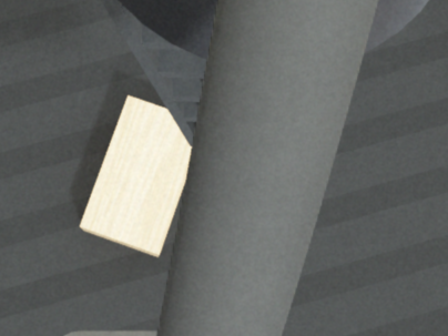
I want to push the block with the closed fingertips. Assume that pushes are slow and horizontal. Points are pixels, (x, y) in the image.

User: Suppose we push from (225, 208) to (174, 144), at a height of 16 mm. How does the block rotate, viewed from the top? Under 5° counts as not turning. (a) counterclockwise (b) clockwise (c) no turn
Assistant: a
